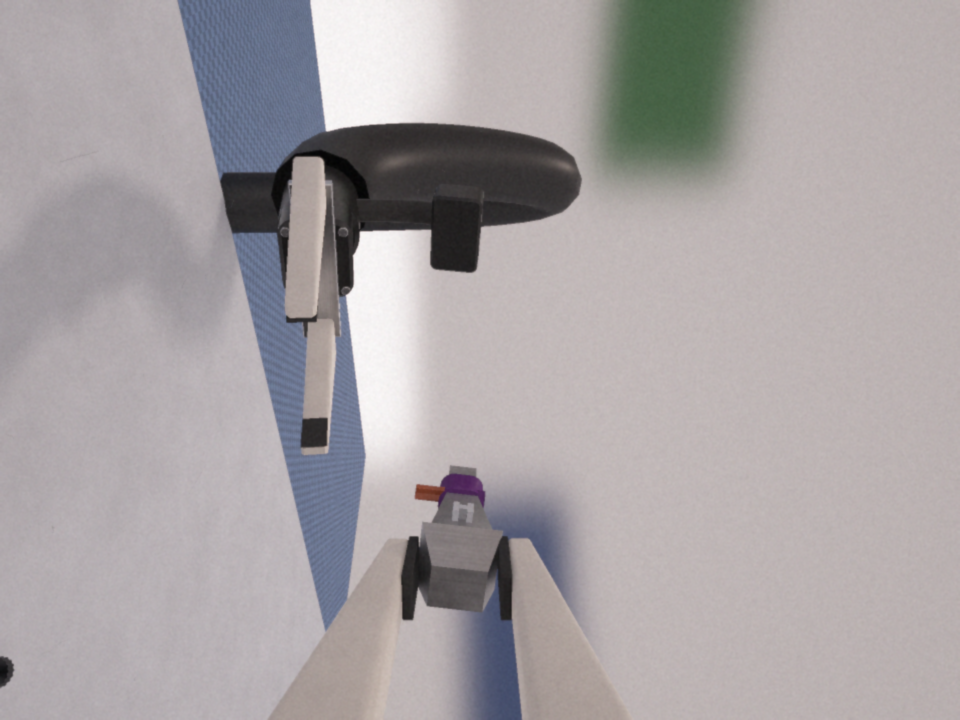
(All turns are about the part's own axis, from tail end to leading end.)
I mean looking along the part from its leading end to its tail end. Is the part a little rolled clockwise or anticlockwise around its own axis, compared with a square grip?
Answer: anticlockwise
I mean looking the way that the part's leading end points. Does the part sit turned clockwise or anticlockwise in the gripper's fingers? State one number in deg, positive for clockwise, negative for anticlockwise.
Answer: 7
